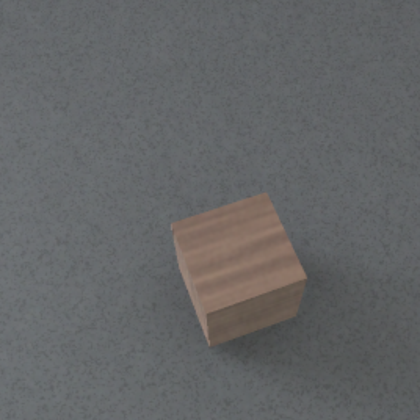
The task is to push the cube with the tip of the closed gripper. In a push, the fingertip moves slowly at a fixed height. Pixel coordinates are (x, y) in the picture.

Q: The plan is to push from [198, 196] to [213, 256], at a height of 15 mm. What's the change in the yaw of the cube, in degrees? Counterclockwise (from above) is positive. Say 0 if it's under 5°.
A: 13
